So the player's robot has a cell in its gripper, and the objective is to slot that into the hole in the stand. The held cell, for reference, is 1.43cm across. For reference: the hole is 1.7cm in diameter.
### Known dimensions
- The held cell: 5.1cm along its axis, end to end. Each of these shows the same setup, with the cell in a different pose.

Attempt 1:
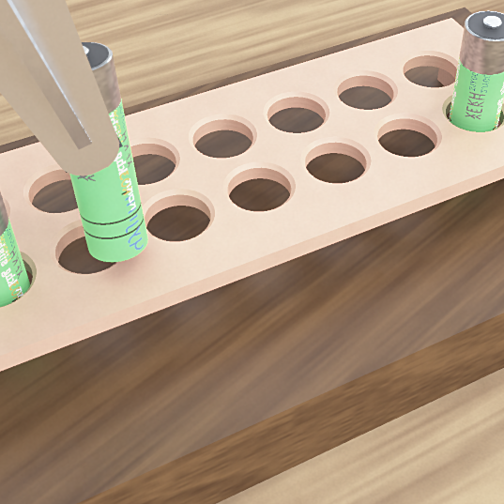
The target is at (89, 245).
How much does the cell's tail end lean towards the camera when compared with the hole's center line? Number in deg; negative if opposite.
-8.8

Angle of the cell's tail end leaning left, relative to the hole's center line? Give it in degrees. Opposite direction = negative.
0.6

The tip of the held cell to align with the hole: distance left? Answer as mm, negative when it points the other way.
6.8

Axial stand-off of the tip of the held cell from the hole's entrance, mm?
3.6 mm

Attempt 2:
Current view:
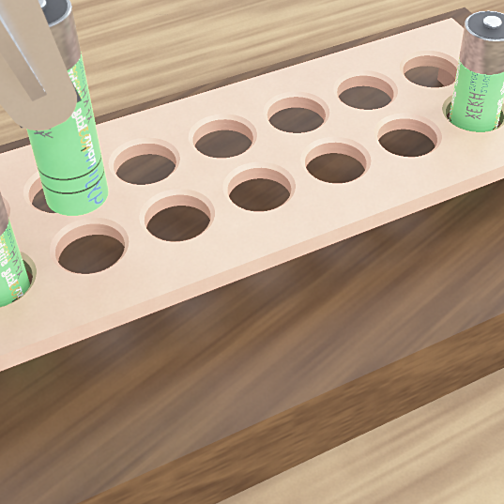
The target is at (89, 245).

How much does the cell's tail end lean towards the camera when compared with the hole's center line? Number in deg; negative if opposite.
0.0

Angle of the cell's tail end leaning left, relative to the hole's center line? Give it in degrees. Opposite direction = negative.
0.0

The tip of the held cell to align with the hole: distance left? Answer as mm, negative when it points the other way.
0.0

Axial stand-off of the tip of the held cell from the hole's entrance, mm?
17.0 mm
